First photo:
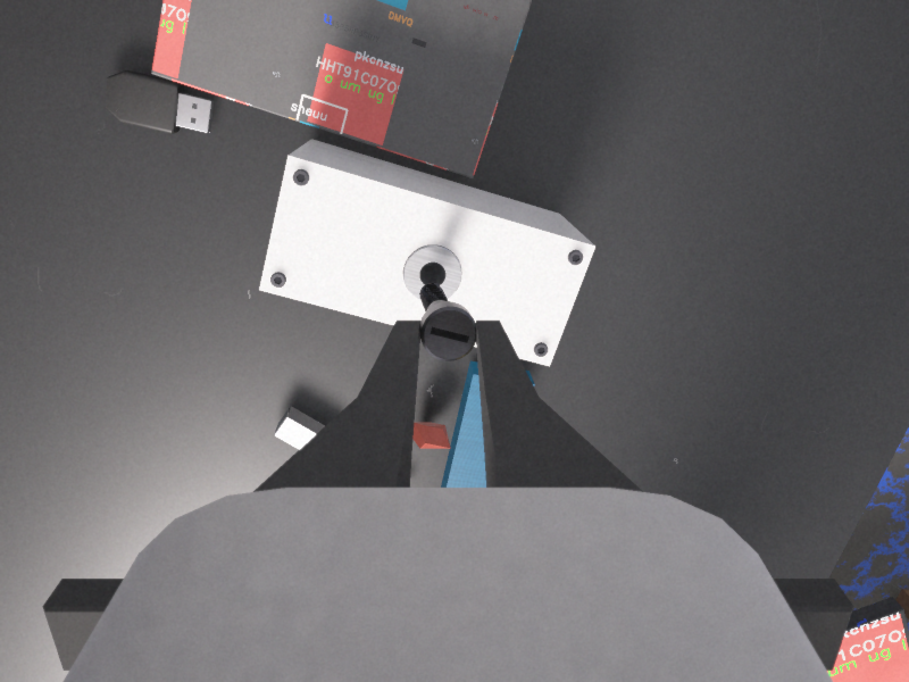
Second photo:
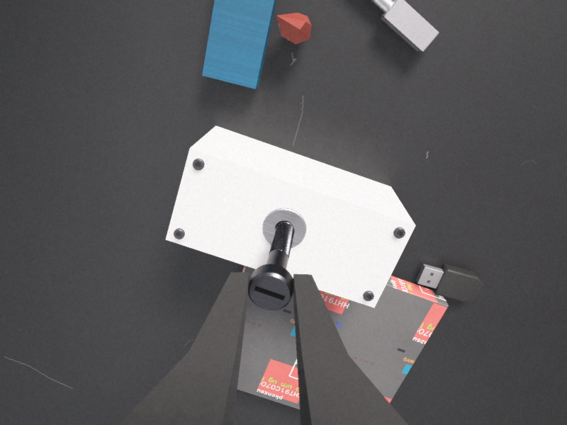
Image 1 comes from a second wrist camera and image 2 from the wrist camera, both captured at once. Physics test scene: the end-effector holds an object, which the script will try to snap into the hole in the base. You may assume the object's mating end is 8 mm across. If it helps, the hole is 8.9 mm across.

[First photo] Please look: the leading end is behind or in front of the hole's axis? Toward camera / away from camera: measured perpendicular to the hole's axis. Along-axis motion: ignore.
Behind
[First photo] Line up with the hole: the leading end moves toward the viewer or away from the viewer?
Toward
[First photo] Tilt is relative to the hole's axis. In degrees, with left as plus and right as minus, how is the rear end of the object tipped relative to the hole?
-4°
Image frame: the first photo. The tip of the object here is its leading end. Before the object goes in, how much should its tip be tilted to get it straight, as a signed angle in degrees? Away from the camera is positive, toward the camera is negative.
-3°
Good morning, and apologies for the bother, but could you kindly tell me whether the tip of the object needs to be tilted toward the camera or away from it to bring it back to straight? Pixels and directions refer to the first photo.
Toward
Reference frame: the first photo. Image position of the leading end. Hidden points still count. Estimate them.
(431, 293)
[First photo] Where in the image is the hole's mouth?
(432, 274)
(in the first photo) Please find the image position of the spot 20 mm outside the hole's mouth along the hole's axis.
(435, 292)
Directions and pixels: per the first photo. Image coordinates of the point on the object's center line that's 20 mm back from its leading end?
(438, 309)
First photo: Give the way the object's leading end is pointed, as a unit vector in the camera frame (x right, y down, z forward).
[-0.13, -0.30, 0.95]
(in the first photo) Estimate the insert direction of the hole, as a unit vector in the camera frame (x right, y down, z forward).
[-0.06, -0.36, 0.93]
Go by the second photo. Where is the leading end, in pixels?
(285, 229)
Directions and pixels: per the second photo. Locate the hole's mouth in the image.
(284, 229)
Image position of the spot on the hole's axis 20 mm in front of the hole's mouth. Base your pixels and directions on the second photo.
(282, 248)
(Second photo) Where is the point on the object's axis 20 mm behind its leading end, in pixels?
(279, 253)
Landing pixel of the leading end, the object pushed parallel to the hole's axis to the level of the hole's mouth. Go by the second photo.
(286, 221)
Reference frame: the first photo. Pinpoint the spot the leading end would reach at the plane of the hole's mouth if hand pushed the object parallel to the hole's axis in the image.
(430, 285)
